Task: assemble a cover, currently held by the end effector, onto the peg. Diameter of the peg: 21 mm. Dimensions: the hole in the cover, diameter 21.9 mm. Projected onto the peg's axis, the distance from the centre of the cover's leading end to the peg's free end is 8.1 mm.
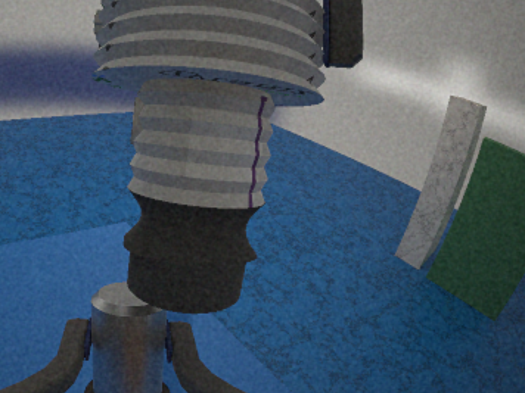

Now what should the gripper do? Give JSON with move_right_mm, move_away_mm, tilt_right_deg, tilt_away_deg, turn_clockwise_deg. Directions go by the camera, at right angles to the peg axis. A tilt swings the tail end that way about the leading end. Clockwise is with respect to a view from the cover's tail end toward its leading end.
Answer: {"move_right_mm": -13.4, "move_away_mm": 13.9, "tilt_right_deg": -4, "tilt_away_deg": 2, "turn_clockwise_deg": 0}

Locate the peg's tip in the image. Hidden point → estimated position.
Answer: [129, 293]

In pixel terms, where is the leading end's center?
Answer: [183, 287]

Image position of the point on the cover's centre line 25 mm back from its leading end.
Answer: [197, 181]

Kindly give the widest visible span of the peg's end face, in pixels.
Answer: 62

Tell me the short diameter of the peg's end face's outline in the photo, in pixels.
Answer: 24

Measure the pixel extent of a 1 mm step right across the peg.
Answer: 3.7

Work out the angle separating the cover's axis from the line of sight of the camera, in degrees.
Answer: 66

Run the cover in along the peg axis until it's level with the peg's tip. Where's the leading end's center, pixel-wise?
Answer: [181, 318]

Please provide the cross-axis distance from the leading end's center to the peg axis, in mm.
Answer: 19.3
